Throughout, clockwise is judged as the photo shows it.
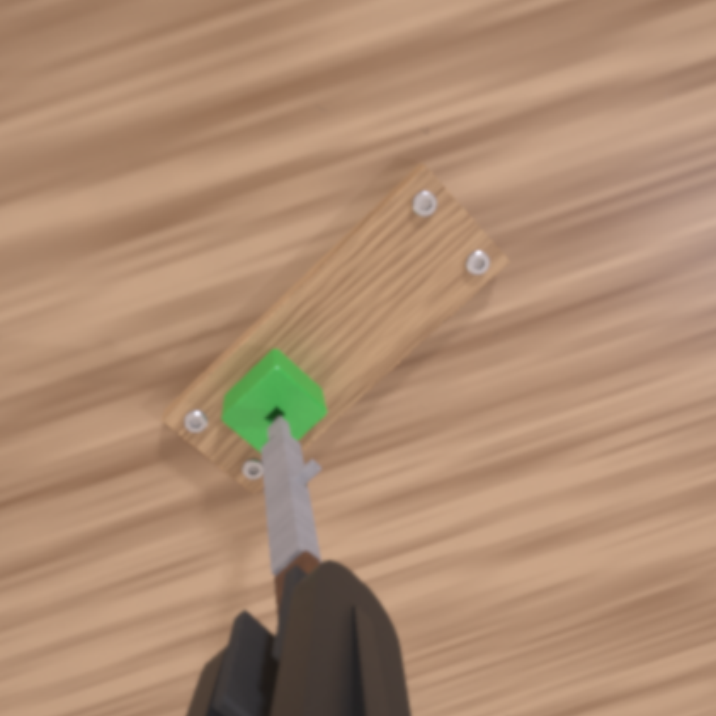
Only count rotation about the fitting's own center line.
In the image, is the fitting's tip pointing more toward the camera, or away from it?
Away
